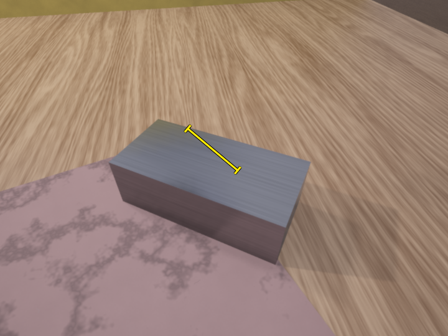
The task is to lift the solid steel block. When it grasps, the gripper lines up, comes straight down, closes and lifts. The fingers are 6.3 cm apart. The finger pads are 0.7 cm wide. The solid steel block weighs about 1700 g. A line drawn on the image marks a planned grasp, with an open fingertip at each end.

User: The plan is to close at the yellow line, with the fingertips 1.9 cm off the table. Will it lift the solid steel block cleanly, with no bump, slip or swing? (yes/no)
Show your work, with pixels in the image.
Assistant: Open fingertips: (187, 128) and (237, 170)
Way in: a finger hits the solid steel block at (244, 148).
Answer: no
